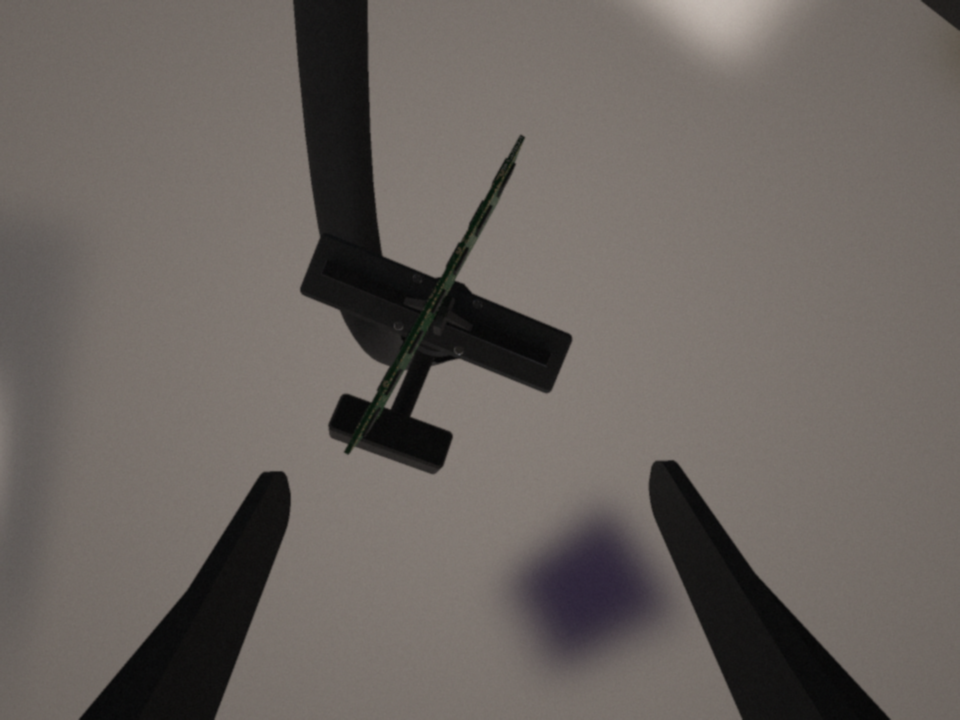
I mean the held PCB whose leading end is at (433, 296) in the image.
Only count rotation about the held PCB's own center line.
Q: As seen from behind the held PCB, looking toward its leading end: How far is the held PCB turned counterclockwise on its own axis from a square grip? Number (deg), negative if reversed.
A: 7
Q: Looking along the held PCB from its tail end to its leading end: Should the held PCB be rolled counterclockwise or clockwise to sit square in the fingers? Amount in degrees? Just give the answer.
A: Clockwise, 7 degrees
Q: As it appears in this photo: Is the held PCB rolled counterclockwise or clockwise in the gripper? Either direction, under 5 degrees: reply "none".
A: Clockwise
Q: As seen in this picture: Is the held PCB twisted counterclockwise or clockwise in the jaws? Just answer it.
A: Clockwise
